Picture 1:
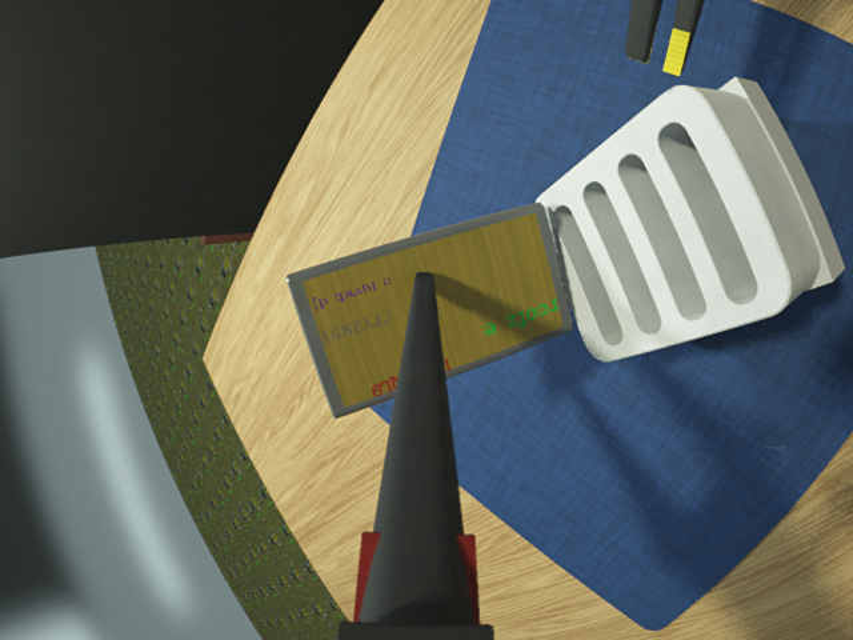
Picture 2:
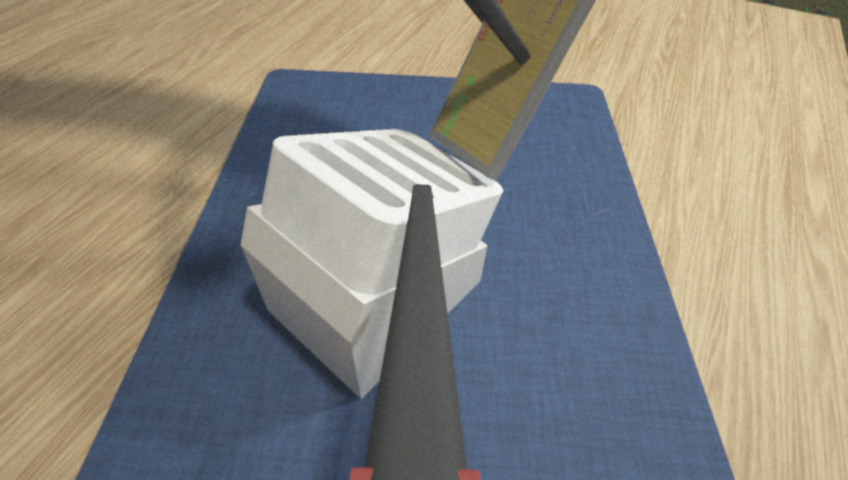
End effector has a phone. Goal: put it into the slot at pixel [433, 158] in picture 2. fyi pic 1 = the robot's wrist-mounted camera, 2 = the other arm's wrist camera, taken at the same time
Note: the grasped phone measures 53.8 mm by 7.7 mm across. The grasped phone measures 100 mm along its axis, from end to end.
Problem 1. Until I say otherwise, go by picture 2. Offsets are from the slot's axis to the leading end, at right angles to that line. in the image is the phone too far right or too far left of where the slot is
too far right
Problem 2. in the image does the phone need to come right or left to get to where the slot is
left
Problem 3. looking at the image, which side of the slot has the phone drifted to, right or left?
right
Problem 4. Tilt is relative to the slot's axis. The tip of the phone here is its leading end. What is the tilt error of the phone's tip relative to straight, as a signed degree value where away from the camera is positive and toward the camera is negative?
-9°
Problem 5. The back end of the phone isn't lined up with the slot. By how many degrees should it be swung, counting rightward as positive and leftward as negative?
-6°
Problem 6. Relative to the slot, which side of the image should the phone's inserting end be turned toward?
Right
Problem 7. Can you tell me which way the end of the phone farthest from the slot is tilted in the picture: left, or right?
Right
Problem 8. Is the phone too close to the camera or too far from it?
Too far
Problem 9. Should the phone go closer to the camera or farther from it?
Closer
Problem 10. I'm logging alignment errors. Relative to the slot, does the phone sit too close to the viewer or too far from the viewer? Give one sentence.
It sits too far from the viewer.
